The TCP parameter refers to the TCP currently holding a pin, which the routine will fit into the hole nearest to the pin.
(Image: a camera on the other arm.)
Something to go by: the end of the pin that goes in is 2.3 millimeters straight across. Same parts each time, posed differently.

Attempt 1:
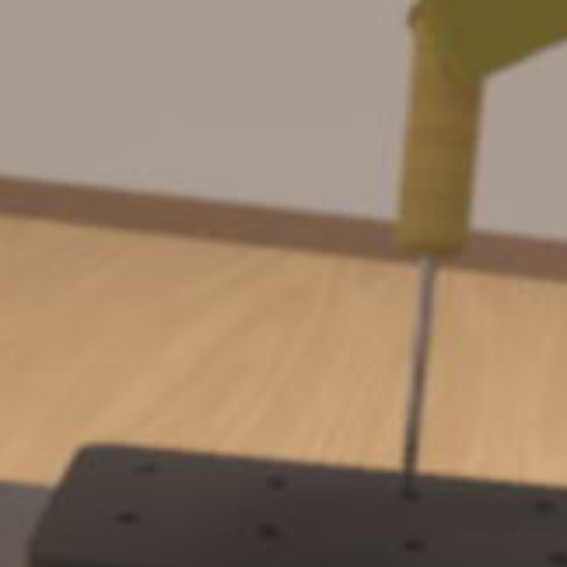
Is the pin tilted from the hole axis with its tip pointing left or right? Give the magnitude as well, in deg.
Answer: 1° right

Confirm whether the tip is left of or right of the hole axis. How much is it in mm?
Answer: 0.6 mm left
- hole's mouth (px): (410, 493)
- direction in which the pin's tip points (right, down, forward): [-0.08, 0.98, 0.16]
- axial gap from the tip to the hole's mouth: 1.3 mm

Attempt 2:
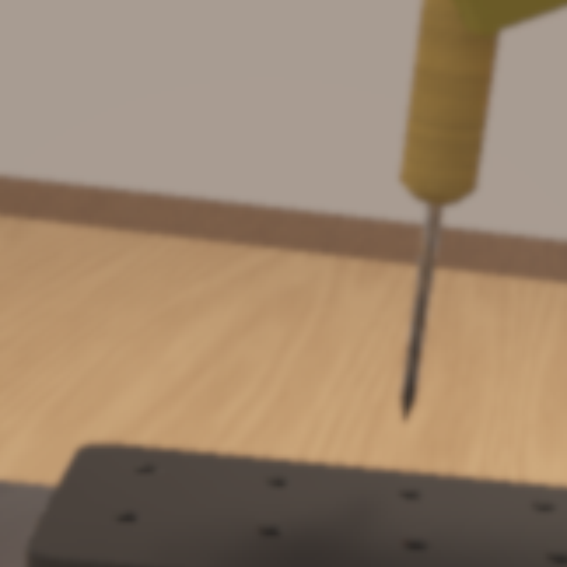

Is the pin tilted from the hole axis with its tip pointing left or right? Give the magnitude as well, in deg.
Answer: 1° left

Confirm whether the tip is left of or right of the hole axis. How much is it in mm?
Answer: 2.0 mm left
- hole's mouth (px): (410, 493)
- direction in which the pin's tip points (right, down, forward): [-0.09, 0.89, 0.44]
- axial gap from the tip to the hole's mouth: 10.6 mm

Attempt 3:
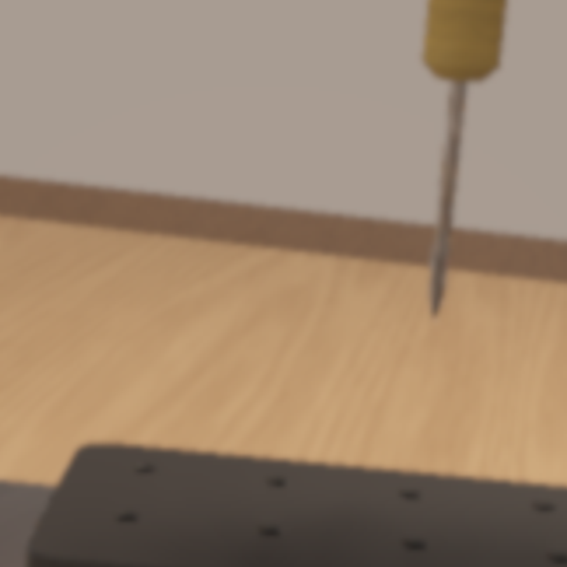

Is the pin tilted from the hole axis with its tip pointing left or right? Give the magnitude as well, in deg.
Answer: 1° right

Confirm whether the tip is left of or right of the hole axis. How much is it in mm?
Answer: 0.3 mm right
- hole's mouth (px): (410, 493)
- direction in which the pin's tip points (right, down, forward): [-0.07, 0.94, 0.34]
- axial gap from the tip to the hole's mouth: 25.4 mm

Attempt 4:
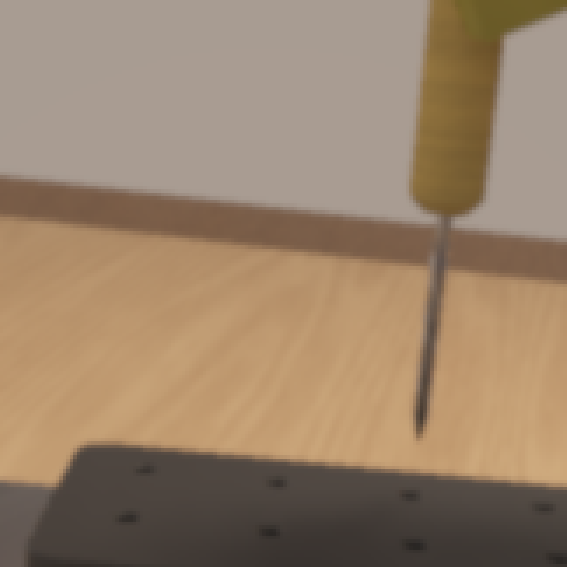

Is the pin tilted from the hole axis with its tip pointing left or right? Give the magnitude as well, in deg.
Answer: 0°

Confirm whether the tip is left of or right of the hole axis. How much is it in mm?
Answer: 0.2 mm right
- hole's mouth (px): (410, 493)
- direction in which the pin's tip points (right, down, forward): [-0.08, 0.94, 0.33]
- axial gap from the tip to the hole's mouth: 8.1 mm

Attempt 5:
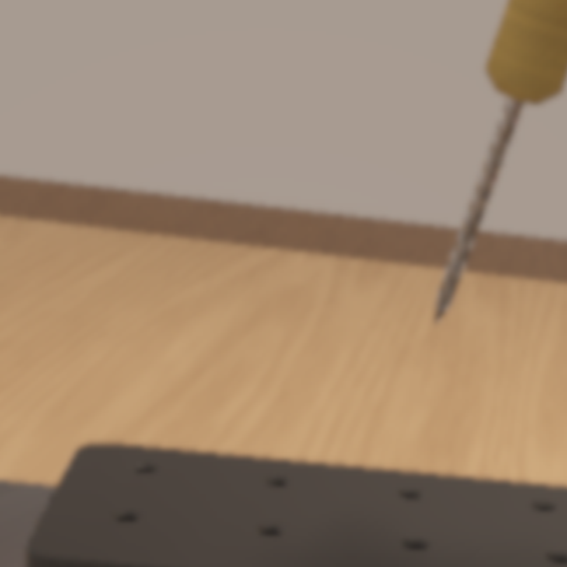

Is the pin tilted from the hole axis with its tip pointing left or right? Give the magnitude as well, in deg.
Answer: 12° left

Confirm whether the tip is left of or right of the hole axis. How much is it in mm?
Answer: 0.6 mm right
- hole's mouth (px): (410, 493)
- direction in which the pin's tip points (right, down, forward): [-0.27, 0.85, 0.45]
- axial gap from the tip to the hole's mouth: 25.7 mm

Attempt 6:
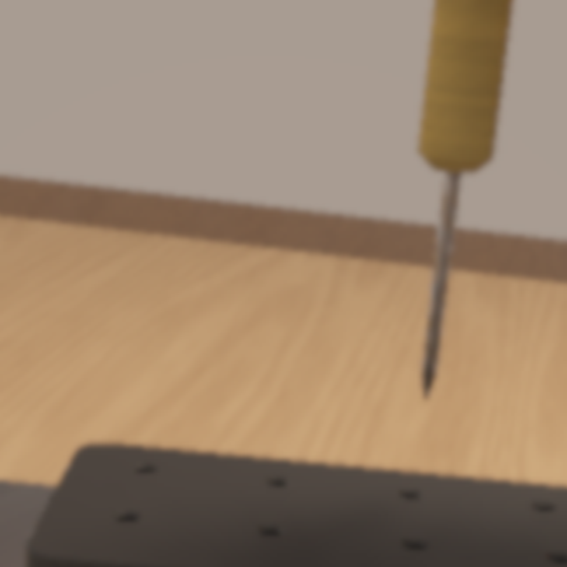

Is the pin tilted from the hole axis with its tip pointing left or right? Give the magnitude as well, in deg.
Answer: 0°

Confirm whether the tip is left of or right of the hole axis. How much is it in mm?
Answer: 0.5 mm right
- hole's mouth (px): (410, 493)
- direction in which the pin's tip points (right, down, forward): [-0.08, 0.94, 0.34]
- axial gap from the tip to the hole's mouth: 13.5 mm

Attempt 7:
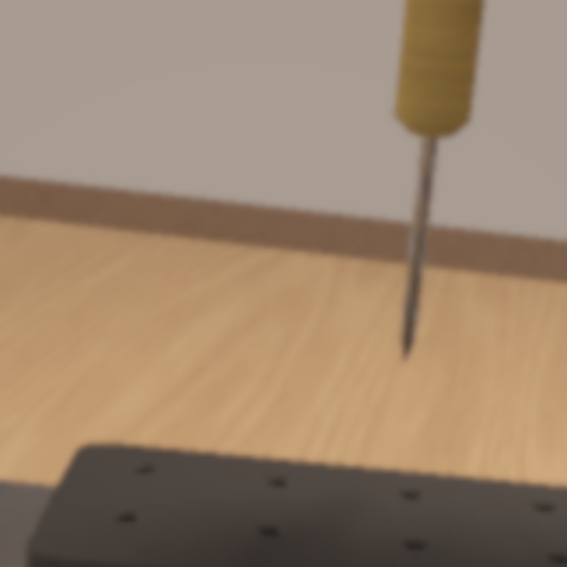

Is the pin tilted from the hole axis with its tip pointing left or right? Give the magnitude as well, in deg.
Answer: 0°

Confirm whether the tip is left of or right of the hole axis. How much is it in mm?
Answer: 2.9 mm left
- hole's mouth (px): (410, 493)
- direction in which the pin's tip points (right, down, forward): [-0.07, 0.91, 0.40]
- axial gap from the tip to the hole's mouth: 18.1 mm

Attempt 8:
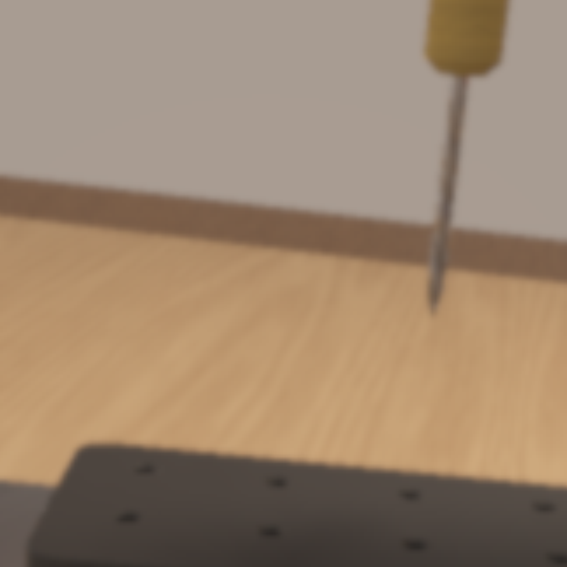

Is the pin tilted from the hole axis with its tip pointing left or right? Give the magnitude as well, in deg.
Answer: 0°

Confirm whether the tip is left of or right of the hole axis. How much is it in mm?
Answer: 0.0 mm
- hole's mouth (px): (410, 493)
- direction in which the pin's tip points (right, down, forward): [-0.08, 0.94, 0.34]
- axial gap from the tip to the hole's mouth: 26.1 mm
